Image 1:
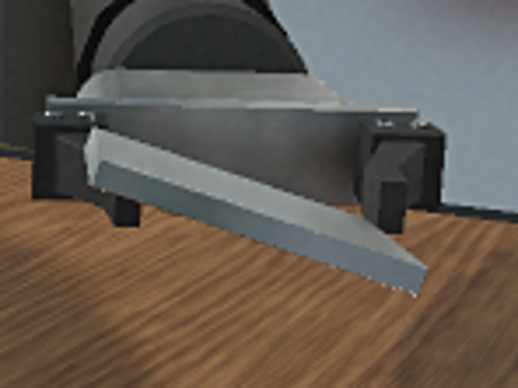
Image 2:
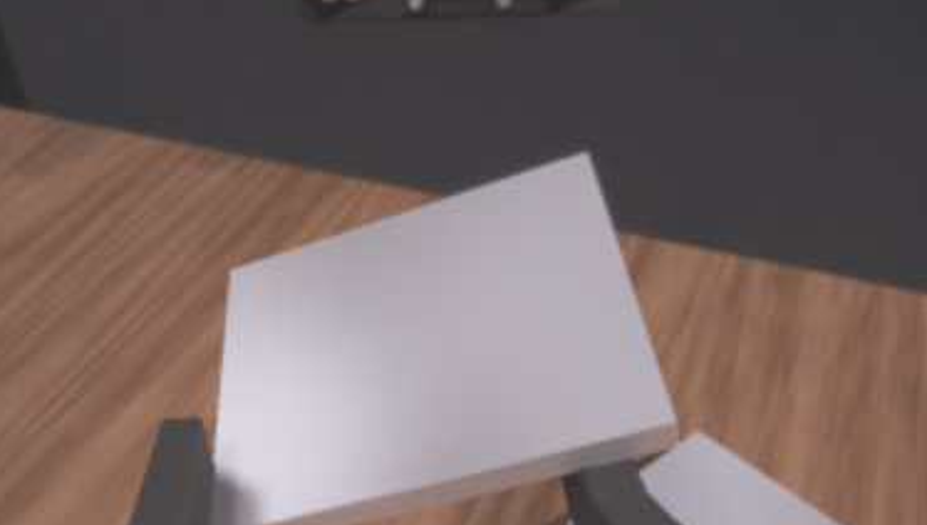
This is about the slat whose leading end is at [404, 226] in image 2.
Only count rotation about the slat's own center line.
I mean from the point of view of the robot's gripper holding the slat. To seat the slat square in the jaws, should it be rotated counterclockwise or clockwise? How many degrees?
17 degrees clockwise
